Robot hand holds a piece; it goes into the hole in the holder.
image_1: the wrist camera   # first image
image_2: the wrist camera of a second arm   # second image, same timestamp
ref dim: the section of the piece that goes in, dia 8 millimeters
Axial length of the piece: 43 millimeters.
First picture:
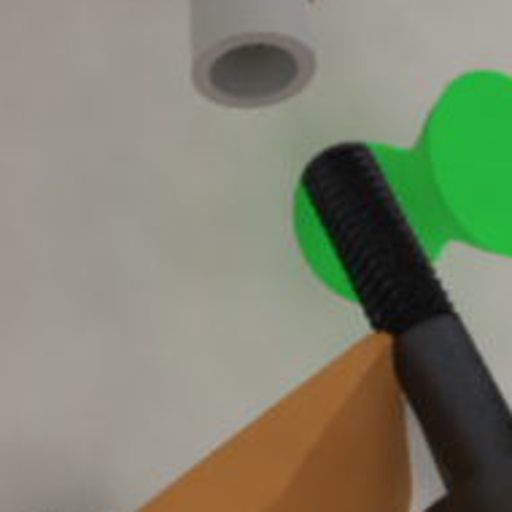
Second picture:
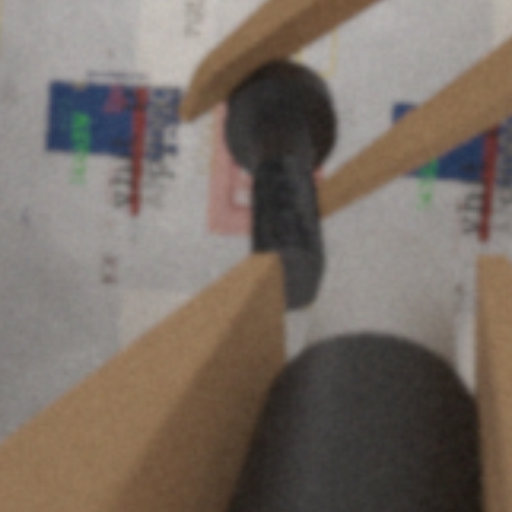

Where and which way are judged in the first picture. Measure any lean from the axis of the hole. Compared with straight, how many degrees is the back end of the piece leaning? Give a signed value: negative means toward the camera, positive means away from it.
-4°

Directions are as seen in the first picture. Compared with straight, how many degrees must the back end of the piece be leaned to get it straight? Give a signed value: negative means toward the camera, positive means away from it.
+4°

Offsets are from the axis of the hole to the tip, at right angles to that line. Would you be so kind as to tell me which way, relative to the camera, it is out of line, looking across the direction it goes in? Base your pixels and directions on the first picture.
Away from the camera

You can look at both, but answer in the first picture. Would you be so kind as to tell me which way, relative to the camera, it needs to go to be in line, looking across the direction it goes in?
Toward the camera

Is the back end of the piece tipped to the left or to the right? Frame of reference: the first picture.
right
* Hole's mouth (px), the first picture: (254, 72)
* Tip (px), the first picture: (335, 165)
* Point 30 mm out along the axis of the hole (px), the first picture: (287, 371)
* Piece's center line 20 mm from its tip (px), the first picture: (420, 332)
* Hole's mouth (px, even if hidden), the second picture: (388, 290)
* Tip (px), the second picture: (288, 282)
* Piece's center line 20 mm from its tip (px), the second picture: (283, 187)
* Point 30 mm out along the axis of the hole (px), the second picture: (401, 196)
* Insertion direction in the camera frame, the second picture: [0.00, 0.33, -0.95]
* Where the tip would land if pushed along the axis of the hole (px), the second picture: (278, 309)
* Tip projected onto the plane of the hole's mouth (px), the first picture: (327, 108)

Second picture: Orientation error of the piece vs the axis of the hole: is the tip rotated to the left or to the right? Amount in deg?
12° right

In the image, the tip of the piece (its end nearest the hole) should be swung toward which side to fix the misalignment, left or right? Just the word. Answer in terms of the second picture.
left

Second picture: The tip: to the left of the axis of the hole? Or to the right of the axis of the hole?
Left

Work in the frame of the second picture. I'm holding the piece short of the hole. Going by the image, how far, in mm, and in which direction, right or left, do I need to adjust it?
9.5 mm, right
